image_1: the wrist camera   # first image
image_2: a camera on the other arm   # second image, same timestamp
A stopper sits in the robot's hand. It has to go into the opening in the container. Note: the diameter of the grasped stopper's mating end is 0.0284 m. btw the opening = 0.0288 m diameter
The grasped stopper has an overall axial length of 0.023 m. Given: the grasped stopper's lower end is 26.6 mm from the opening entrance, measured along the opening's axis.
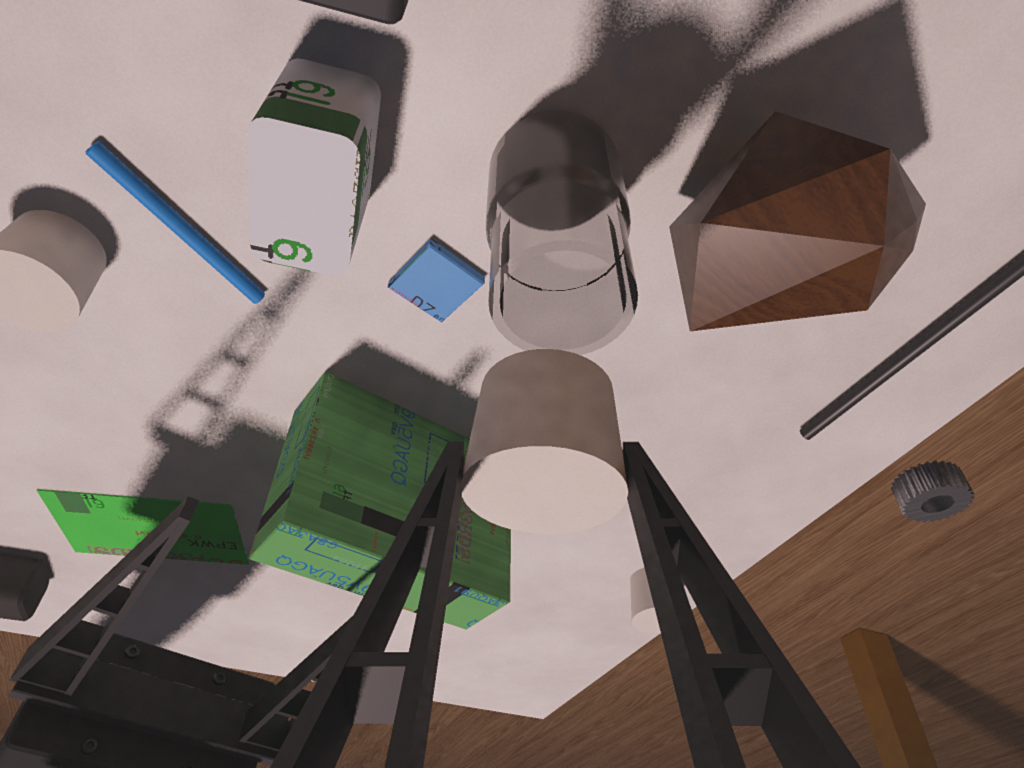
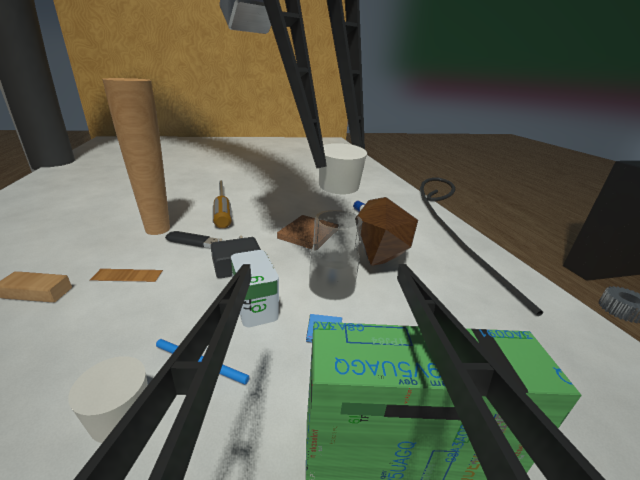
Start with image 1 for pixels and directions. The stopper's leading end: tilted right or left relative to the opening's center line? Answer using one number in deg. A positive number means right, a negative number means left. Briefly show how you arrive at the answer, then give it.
Leading end at (546, 393)
20 mm back along its center line: (544, 478)
If it were straight, that would be at (549, 473)
The difference has a component of 6.1 px left
At about 5.48 px/mm, that's 6.1 / 5.48 = 1.1 mm
Its tail end leans asin(1.1 / 20) = 3° that way, so its leading end points right
So: 3
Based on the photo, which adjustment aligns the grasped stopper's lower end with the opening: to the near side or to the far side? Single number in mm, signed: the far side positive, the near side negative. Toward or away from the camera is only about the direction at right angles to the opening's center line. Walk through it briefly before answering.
Image 1: leading end at (546, 393), opening at (562, 303)
Image 2: leading end at (338, 185), opening at (338, 219)
Let g be the gap along the axis, d the offset away from image 1's camera, and s the offset to the right in image 1
s ≈ -4.4 mm
In image 1 it looks 17.8 mm out along the axis: 0.63 g + 0.78 d + 0.02 s = 17.8
In image 2 it looks 22.3 mm out along the axis: 0.91 g - 0.28 d + 0.31 s = 22.3
Solving: g = 26.5 mm, d = 1.5 mm
So: -1.5
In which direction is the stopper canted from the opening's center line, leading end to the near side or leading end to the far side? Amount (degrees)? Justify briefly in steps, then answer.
If it were straight, the stopper would be seen about 47° from end-on
It's seen about 51° from end-on
Its tail end leans 51 - 47 = 4° to the far side, so its leading end points to the near side
So: Near side, 4°
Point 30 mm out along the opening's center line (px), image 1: (569, 400)
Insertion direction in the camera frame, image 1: [0.01, -0.72, 0.70]
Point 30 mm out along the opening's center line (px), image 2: (342, 178)
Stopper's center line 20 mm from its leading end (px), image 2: (342, 156)
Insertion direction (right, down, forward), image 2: [-0.05, 0.88, 0.47]
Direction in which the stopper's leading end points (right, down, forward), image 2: [-0.05, 0.83, 0.55]
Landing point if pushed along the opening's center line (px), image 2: (335, 221)
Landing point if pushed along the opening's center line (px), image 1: (543, 309)
